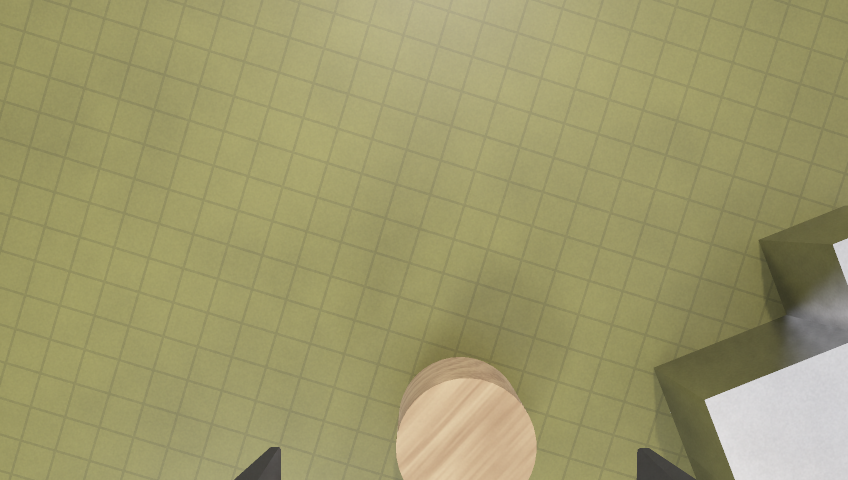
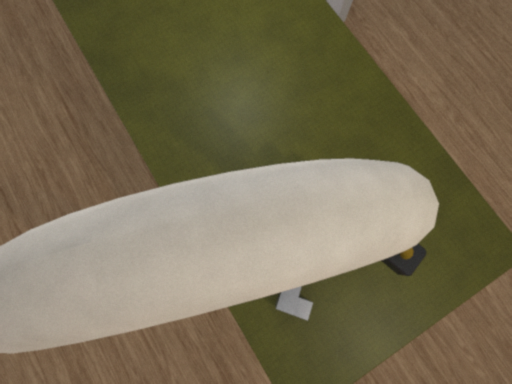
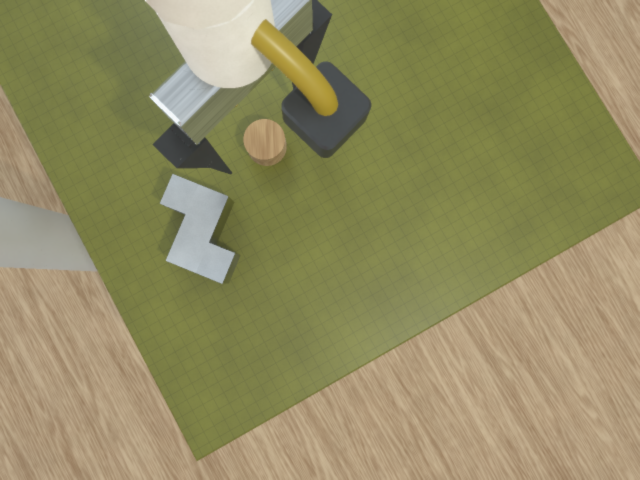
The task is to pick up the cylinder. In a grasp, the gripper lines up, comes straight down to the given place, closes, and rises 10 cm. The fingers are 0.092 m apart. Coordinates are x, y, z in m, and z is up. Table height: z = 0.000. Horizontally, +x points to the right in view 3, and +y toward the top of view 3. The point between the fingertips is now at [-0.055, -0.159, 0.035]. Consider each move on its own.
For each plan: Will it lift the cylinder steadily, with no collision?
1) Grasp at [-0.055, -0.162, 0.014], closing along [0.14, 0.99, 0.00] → Yes
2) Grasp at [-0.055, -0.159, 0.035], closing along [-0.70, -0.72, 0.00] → No
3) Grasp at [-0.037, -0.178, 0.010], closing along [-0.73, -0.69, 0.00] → No
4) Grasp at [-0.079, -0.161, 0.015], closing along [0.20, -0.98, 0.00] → No
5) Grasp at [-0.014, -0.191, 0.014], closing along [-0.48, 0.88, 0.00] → No
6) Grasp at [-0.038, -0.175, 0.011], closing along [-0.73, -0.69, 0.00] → No
